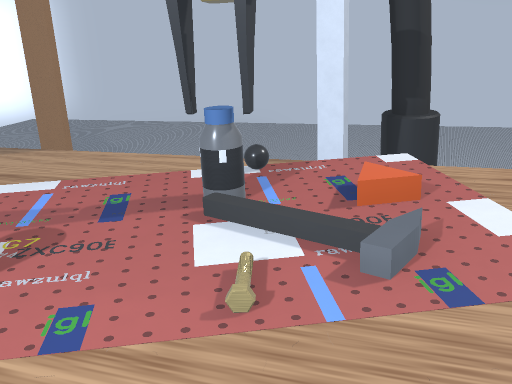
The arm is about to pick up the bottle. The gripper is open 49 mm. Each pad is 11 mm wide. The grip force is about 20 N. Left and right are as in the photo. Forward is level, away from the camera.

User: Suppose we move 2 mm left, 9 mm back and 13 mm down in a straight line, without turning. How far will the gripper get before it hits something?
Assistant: All the way
